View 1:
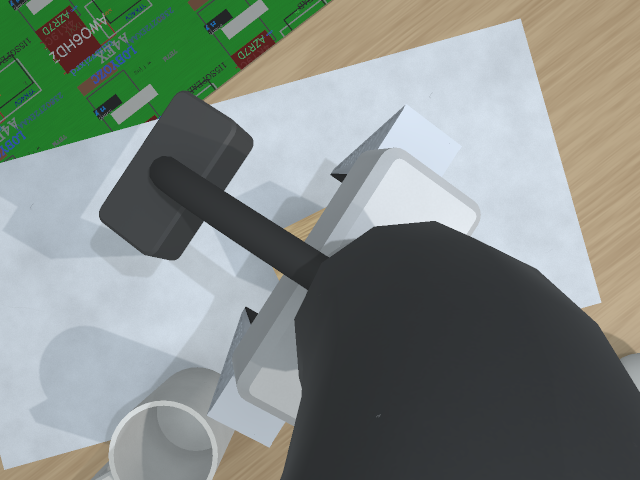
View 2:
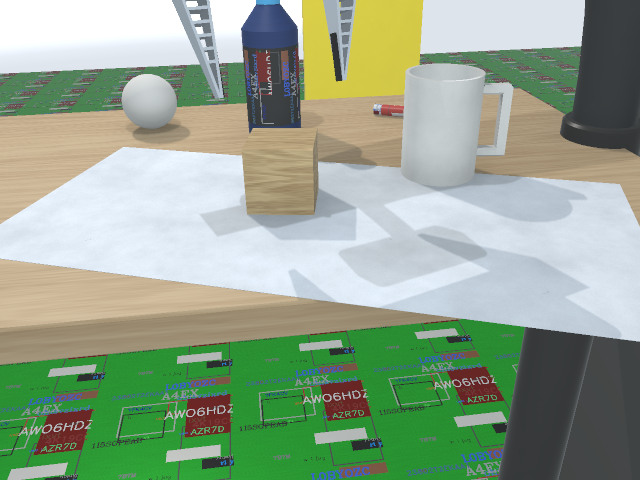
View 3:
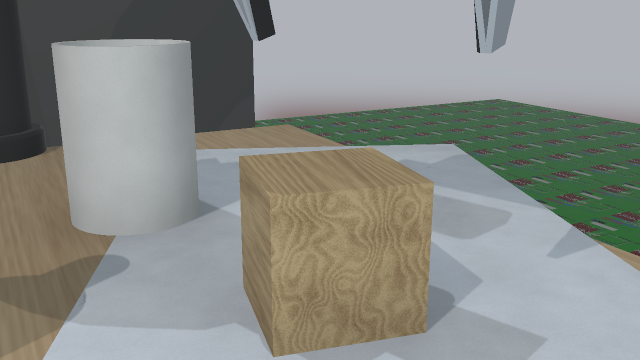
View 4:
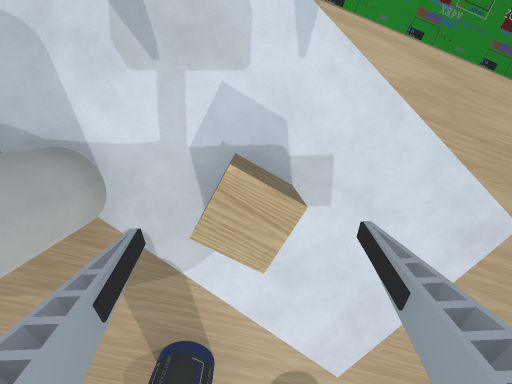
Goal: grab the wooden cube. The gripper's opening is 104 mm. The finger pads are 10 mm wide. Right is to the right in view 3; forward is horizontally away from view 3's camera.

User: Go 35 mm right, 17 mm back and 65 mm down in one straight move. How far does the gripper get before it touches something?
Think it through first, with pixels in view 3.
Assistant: Path of the gripper's tip: (360, 42) to (451, 217)
Height above the table: 108 mm to 42 mm
After 55 mm, a finger hits the wooden cube at (317, 152).
Answer: About 55 mm
